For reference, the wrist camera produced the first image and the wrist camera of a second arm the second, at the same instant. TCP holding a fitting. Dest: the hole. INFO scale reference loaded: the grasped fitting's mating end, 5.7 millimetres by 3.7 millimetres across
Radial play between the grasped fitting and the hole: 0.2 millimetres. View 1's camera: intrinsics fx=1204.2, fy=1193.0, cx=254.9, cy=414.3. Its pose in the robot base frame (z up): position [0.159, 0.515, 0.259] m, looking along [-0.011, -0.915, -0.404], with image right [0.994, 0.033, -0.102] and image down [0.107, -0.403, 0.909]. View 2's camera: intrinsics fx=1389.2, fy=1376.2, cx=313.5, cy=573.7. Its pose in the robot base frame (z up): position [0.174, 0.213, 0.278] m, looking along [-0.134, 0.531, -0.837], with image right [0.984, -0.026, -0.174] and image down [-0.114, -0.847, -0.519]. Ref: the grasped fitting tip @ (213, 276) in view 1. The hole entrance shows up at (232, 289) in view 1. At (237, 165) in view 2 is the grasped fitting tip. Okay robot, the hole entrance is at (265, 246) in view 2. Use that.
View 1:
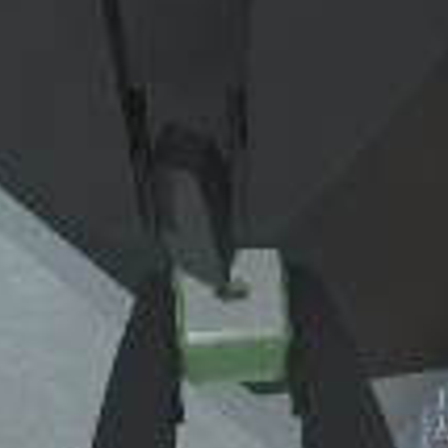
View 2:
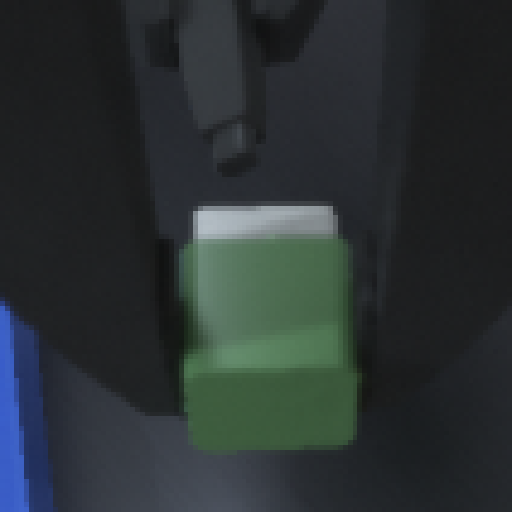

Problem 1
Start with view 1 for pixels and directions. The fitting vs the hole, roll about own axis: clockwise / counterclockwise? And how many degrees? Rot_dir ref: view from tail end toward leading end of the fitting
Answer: Unclear from this view: probably between 47° clockwise and 15° clockwise. A closer look or another angle would help.

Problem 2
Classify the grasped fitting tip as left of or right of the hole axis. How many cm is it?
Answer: left, 0.30 cm

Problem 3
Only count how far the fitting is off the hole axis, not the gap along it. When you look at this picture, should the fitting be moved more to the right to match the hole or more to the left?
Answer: right

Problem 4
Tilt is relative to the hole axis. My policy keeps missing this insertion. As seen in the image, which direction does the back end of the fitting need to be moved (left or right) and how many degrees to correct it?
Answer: Right, 5 degrees

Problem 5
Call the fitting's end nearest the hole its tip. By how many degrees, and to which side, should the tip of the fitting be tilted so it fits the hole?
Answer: 5° to the left

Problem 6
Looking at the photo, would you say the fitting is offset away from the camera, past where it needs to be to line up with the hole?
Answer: No

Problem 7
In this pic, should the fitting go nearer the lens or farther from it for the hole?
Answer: Farther

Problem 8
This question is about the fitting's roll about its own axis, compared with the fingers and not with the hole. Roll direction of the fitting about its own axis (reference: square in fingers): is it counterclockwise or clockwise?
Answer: clockwise
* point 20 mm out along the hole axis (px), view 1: (232, 239)
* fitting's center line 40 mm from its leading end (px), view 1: (181, 153)
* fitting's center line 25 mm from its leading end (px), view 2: (216, 20)
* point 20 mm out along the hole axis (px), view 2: (260, 122)
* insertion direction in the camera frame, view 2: [0.05, 0.90, -0.43]
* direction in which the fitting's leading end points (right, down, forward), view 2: [0.14, 0.90, -0.42]
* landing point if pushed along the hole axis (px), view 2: (239, 235)
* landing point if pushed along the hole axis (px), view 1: (214, 302)
